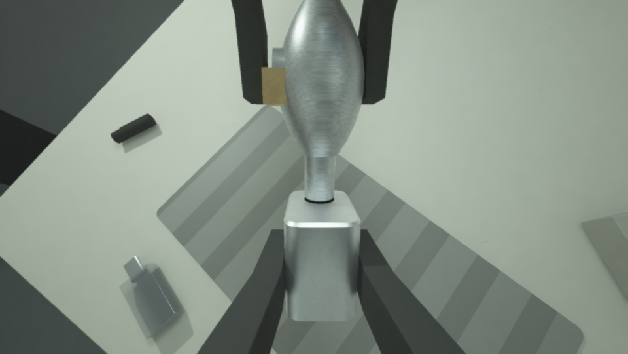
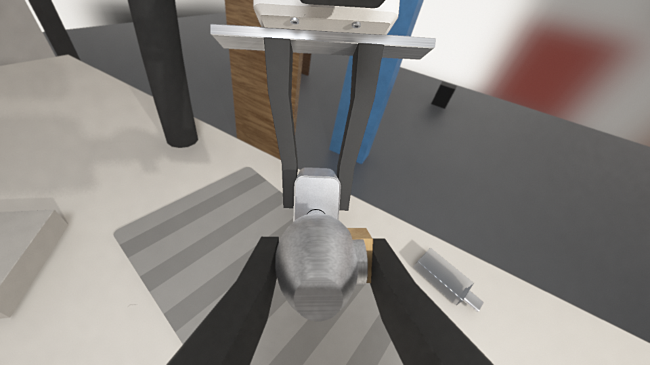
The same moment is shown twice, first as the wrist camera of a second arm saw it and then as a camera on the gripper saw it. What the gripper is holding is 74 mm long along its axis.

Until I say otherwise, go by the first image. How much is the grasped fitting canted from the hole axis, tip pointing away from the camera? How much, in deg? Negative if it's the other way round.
+1
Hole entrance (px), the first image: (319, 198)
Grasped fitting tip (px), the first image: (319, 196)
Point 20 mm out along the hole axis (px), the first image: (319, 153)
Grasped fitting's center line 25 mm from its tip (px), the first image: (320, 139)
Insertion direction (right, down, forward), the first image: [0.00, 0.97, 0.22]
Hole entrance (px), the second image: (316, 219)
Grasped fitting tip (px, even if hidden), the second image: (316, 220)
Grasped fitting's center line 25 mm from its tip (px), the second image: (316, 236)
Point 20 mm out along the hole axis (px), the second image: (316, 232)
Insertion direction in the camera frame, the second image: [-0.02, -0.17, 0.98]
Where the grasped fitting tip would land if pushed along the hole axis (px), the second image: (316, 219)
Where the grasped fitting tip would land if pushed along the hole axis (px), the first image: (319, 198)
